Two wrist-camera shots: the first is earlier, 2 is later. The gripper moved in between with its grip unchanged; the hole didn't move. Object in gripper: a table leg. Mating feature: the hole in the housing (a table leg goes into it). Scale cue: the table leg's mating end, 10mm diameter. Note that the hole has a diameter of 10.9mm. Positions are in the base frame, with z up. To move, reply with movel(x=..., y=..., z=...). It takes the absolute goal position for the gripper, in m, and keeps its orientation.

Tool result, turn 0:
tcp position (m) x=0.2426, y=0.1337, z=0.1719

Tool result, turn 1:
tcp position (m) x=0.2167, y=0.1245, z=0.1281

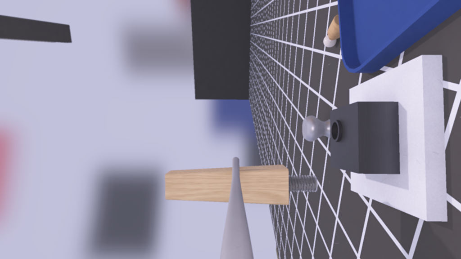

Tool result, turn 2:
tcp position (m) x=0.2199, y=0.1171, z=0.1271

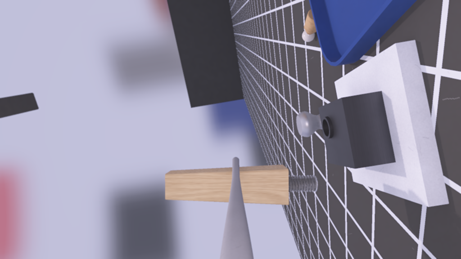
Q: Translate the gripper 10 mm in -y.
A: movel(x=0.2199, y=0.1071, z=0.1271)
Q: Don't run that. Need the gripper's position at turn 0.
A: x=0.2426, y=0.1337, z=0.1719
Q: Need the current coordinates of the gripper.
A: x=0.2199, y=0.1171, z=0.1271
